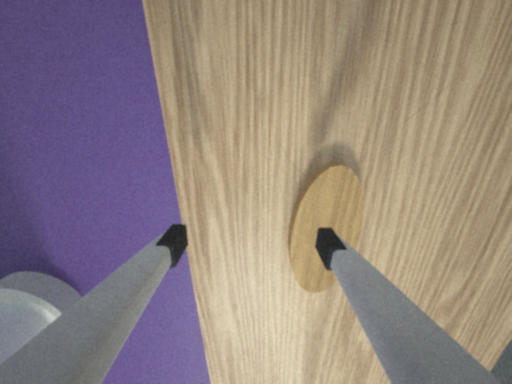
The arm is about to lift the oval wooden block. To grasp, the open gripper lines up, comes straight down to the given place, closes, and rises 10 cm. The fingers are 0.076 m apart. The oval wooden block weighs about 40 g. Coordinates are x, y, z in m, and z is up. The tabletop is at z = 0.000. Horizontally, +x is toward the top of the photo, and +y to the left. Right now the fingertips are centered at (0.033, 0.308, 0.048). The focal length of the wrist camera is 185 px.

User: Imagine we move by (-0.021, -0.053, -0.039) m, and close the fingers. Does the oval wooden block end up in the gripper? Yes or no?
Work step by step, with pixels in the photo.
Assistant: Open fingertips: (271, 230) and (362, 232)
Their height above the table: 0.009 m
Way in: clear.
The fingers overlap it by 0.004 m from their tips.
Width at the pads: 0.055 m
Once gripped, the pads press on it head-on.
Weight: about 40 g
Center of mass: (322, 233), 0.003 m horizontally from the middle of where it's gripped
The pads can hold that.
Answer: Yes
